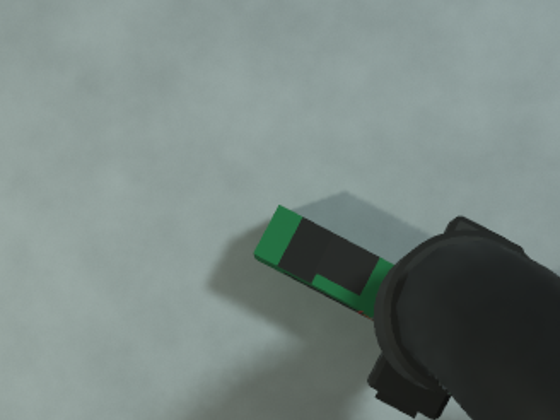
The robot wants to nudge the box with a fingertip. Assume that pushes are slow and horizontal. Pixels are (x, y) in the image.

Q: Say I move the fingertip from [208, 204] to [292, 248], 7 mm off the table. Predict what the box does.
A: It slides along with almost no turn.
